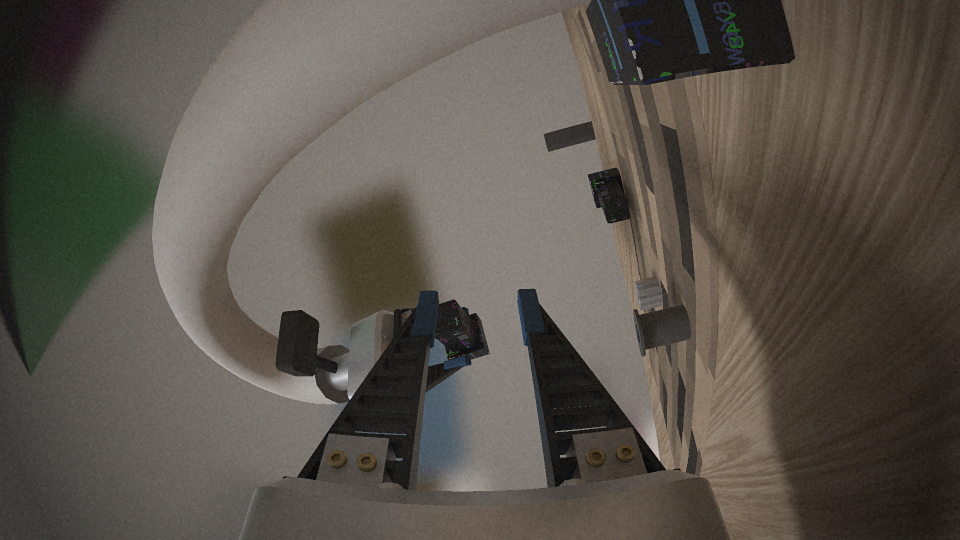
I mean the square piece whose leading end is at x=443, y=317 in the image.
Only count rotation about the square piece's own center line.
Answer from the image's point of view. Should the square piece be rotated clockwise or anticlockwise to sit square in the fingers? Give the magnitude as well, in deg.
Clockwise, 11°

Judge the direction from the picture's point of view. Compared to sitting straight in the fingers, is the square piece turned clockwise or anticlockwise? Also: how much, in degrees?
Anticlockwise, 11°

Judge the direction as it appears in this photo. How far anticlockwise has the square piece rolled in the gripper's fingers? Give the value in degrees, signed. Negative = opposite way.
11

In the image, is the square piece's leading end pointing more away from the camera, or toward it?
Toward

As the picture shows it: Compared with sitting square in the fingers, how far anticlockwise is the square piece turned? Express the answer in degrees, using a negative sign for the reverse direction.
11
